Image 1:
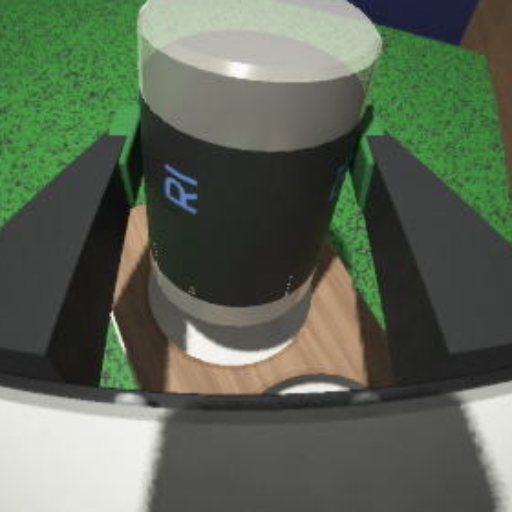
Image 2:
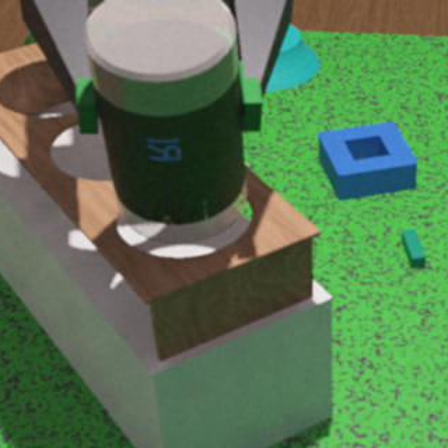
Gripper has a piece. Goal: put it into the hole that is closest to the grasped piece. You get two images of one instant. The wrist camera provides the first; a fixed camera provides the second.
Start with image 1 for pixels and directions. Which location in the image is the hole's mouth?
(230, 284)
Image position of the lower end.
(232, 258)
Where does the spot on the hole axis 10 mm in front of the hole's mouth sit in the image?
(232, 274)
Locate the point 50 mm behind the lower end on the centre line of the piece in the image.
(245, 151)
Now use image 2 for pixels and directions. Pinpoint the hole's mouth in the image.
(184, 214)
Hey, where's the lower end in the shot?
(182, 198)
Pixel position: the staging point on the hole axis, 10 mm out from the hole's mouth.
(182, 195)
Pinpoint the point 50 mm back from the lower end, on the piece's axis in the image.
(171, 112)
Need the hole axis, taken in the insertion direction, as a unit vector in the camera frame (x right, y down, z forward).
[0.00, 0.71, 0.71]
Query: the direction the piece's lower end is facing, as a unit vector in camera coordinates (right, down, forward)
[-0.02, 0.56, 0.83]
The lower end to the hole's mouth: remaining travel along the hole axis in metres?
0.012 m
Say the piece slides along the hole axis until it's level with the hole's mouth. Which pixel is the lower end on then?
(185, 220)
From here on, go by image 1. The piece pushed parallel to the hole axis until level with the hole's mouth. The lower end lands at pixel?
(230, 271)
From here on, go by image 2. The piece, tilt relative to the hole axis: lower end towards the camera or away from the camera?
away
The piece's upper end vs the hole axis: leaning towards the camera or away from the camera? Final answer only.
towards
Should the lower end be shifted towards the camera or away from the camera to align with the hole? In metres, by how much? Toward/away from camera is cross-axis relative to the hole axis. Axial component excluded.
away, 0.005 m
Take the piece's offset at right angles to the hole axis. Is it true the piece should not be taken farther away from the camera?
No
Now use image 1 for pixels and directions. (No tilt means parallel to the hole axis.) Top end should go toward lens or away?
toward
